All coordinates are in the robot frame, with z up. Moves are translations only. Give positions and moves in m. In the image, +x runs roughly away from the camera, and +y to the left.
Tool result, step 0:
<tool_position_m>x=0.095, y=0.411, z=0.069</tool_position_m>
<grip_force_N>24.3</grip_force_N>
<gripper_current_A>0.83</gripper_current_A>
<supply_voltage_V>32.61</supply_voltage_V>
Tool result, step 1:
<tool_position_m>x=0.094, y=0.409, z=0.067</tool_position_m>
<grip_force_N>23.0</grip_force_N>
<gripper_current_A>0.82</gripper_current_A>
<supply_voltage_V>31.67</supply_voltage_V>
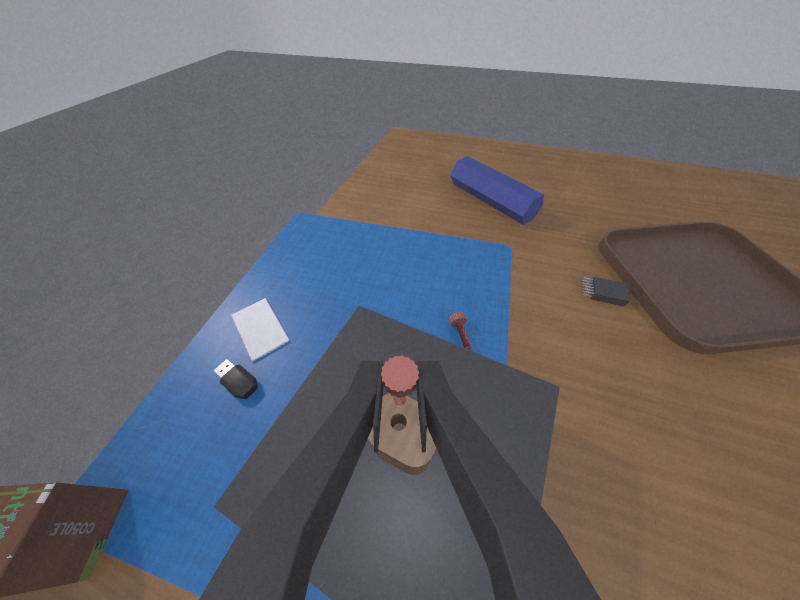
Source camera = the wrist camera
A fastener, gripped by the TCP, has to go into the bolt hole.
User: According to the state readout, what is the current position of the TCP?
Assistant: x=0.094, y=0.409, z=0.067

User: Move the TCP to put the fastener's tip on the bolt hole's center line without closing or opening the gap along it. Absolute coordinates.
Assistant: x=0.085, y=0.411, z=0.067

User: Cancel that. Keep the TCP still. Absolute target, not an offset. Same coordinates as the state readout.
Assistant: x=0.094, y=0.409, z=0.067

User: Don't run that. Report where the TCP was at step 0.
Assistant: x=0.095, y=0.411, z=0.069
